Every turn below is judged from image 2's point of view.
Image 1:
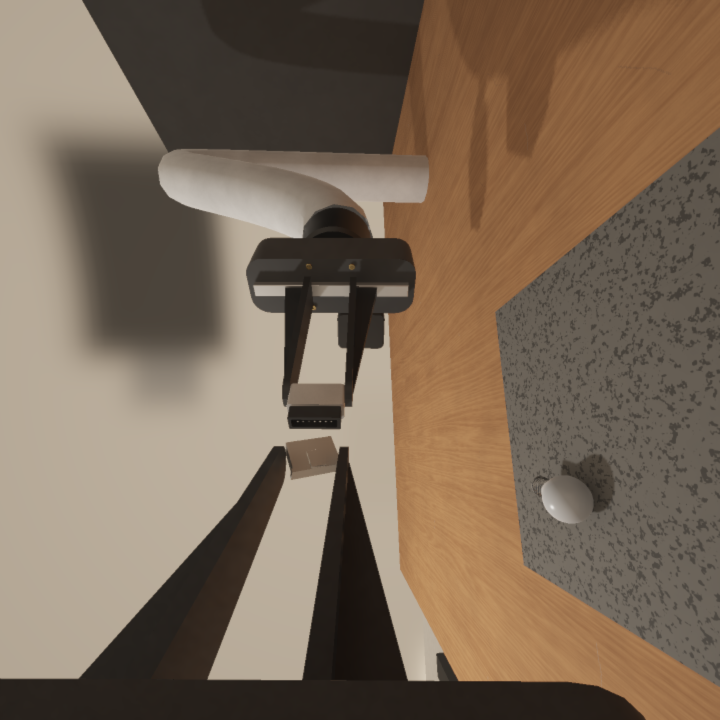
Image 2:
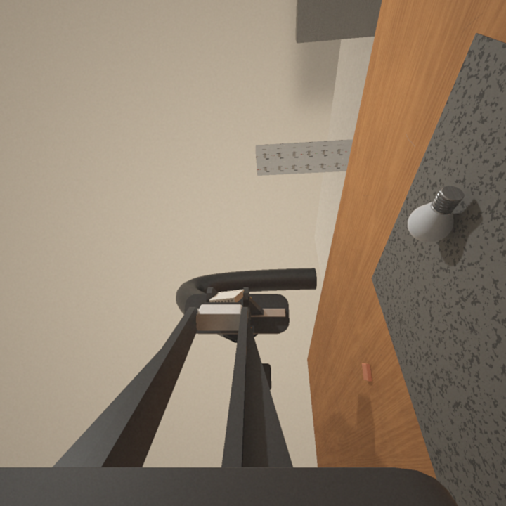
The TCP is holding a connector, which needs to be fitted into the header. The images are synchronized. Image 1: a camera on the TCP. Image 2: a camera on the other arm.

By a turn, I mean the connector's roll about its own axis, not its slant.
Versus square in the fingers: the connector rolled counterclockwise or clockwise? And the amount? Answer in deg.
14° counterclockwise
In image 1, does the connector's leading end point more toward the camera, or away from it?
Away
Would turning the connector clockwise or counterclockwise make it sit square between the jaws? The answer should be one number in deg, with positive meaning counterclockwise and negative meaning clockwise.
-14
